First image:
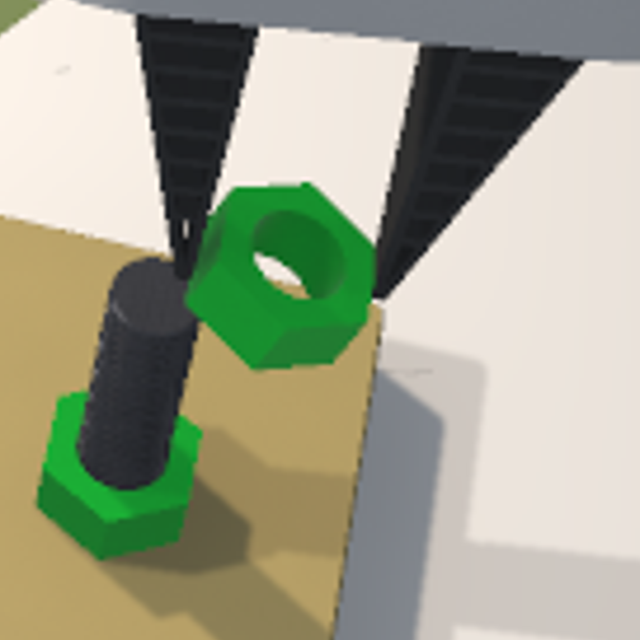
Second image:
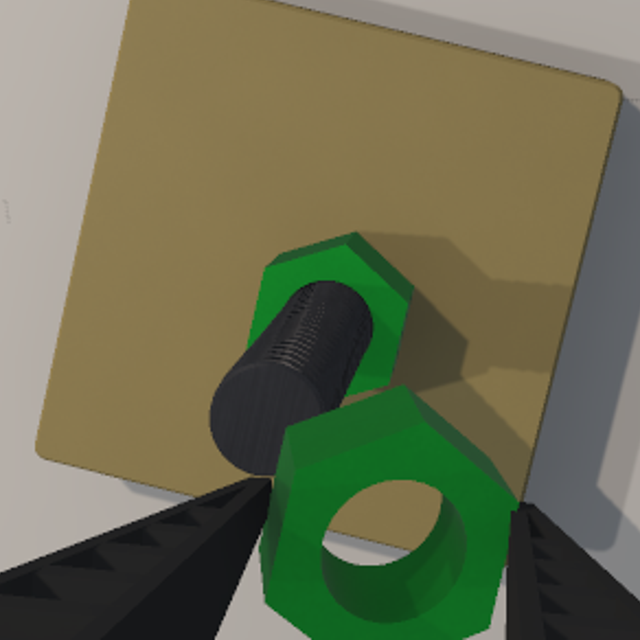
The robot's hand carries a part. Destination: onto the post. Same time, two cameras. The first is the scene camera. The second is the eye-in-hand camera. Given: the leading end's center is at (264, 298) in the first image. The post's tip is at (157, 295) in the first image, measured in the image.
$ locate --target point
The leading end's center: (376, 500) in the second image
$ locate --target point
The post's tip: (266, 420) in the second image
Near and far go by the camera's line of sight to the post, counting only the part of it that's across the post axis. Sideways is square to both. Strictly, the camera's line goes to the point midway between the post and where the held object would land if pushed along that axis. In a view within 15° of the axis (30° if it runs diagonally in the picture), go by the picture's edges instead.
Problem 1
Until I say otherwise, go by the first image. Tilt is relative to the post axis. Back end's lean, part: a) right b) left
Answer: a
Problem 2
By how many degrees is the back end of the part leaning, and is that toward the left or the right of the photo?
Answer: 15°, toward the right.
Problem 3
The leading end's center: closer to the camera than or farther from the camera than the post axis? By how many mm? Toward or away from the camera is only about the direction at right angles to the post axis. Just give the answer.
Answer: Closer, 2 mm
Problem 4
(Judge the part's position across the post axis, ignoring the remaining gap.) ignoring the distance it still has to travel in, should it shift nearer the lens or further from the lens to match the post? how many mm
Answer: further from the lens, 2 mm
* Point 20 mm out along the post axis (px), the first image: (172, 226)
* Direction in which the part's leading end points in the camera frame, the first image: [-0.30, 0.64, 0.70]
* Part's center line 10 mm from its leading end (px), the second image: (389, 537)
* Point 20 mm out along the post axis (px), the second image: (228, 480)
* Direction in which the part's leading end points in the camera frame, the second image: [-0.22, -0.08, 0.97]
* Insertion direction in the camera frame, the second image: [0.04, -0.07, 1.00]
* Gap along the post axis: 10 mm
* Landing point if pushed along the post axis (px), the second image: (385, 470)
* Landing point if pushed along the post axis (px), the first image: (255, 331)
